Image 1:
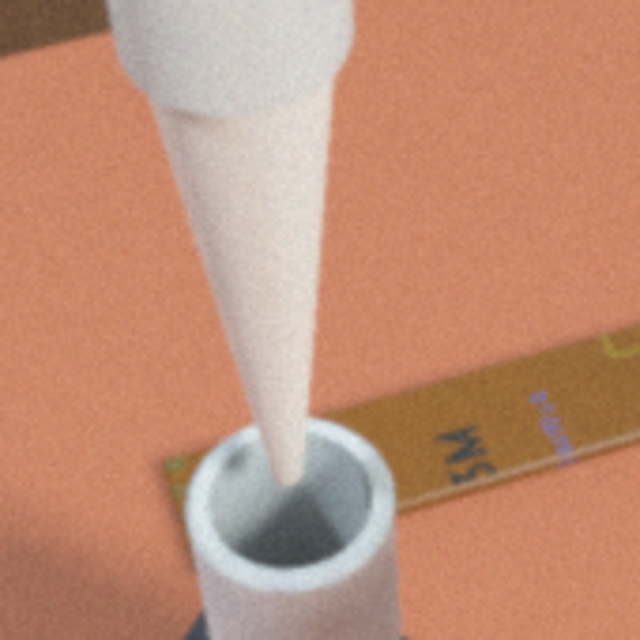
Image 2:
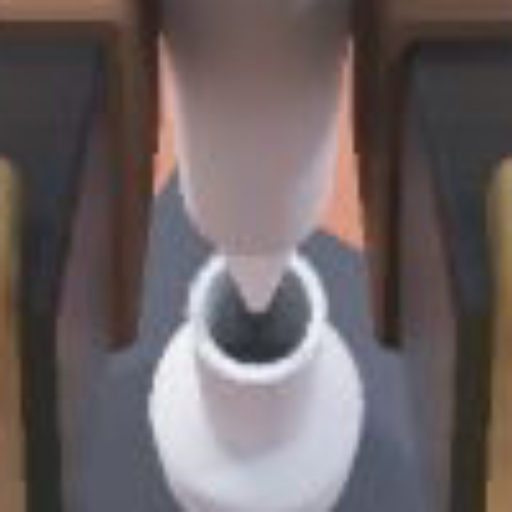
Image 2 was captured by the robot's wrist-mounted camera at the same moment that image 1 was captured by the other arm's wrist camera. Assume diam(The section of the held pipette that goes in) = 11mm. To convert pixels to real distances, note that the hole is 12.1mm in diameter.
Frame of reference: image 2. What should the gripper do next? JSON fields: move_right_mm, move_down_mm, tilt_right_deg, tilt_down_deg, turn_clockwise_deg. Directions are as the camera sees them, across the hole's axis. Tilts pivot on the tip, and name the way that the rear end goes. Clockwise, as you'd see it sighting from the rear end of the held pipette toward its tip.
{"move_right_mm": 0.0, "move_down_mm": 0.0, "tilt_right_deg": 0, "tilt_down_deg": 0, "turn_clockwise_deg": 0}
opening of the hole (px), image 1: (290, 498)
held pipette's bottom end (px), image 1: (287, 472)
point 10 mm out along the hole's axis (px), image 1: (280, 418)
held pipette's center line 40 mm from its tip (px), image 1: (238, 65)
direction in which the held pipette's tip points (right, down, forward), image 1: [0.01, 0.63, 0.78]
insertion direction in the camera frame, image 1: [0.01, 0.63, 0.78]
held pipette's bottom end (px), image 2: (257, 302)
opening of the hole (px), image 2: (257, 310)
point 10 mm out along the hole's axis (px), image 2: (257, 286)
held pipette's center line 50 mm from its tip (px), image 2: (256, 153)
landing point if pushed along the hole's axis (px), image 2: (257, 309)
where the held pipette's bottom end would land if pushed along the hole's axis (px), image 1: (290, 499)
